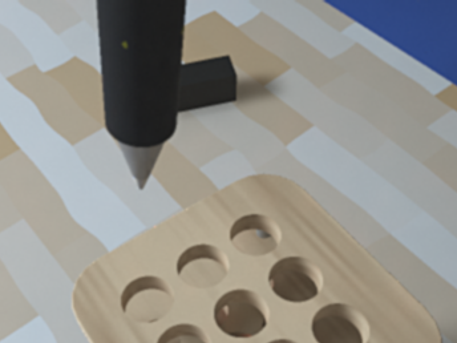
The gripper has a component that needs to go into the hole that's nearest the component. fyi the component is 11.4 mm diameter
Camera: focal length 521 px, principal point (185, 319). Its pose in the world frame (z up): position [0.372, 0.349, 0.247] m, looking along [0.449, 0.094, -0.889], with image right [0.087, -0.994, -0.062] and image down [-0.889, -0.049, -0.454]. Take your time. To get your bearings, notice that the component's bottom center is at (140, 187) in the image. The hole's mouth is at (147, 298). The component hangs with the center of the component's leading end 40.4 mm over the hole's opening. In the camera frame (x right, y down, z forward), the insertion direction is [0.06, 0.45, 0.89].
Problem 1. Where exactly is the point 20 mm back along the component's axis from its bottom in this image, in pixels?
(141, 94)

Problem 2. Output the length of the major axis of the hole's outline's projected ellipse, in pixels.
54

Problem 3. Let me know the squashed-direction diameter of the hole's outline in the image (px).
46

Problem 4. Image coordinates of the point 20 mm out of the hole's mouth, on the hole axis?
(135, 253)

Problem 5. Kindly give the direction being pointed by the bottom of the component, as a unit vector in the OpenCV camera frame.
[-0.08, 0.48, 0.88]

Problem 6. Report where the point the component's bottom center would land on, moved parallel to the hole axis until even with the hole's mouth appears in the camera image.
(163, 296)

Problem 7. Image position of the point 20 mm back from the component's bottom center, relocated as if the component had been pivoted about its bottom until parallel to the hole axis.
(122, 96)

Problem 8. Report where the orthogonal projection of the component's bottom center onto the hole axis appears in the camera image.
(119, 190)

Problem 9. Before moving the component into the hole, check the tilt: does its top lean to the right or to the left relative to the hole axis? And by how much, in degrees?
8 degrees right

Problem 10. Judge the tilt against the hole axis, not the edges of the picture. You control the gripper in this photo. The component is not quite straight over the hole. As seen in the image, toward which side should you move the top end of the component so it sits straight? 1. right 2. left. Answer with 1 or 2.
2

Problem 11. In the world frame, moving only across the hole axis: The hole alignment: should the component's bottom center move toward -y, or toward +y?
+y

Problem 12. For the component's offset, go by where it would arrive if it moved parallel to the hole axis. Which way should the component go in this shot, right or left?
It should go left.

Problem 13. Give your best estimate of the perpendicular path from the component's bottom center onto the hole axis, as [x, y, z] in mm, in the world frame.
[-0.9, 3.9, 0.0]

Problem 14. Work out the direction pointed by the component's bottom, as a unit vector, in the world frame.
[-0.04, 0.14, -0.99]

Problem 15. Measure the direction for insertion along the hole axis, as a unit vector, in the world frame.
[0.00, 0.00, -1.00]

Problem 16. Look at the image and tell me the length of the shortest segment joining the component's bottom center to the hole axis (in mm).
4.0
